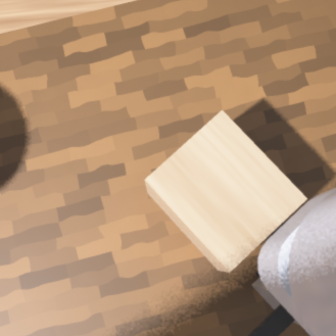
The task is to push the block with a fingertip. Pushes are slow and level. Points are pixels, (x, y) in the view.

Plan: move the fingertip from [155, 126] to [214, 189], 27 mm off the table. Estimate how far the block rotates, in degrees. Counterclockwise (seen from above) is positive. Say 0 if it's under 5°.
0
